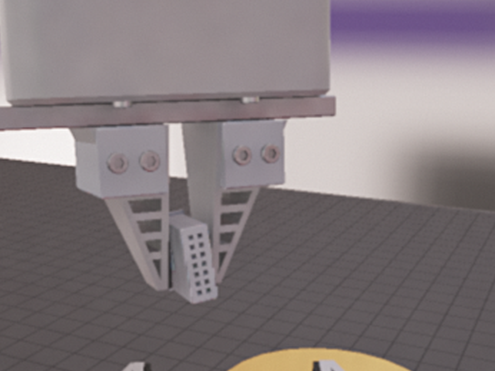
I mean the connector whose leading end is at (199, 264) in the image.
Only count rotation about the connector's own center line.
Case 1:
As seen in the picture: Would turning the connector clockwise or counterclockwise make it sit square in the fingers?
clockwise
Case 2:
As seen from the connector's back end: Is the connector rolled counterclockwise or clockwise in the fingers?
clockwise
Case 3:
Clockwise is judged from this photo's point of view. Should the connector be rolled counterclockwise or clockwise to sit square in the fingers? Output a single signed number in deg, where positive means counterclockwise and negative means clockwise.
-7
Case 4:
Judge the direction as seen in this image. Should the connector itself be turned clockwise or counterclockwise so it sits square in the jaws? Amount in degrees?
7 degrees clockwise
